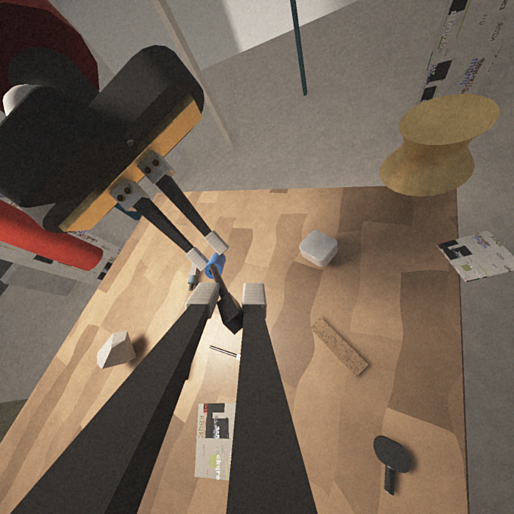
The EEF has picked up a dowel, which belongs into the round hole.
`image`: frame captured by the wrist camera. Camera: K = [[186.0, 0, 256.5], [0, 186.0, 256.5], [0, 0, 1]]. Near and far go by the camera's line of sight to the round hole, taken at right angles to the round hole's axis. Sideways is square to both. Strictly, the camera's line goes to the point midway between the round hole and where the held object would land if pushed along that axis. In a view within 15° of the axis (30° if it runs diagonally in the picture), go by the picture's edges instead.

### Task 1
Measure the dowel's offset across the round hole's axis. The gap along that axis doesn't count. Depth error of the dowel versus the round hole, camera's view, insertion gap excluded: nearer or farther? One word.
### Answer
nearer

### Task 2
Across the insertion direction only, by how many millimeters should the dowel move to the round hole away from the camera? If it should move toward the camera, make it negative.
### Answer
+6.8 mm

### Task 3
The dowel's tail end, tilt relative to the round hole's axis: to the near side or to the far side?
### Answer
Near side

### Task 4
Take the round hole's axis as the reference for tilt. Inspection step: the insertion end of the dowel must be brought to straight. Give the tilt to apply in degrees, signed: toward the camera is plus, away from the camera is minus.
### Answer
7°

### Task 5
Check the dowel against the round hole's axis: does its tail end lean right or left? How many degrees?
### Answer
Right, 14°

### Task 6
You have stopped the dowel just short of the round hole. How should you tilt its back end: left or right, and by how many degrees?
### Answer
Left, 14°
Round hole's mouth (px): (213, 271)
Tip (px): (212, 266)
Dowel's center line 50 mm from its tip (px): (227, 301)
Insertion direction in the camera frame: [-0.08, -0.27, 0.96]
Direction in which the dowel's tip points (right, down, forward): [-0.34, -0.25, 0.91]
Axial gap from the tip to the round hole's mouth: 9.8 mm
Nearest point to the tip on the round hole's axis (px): (211, 276)
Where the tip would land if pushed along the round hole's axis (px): (215, 262)
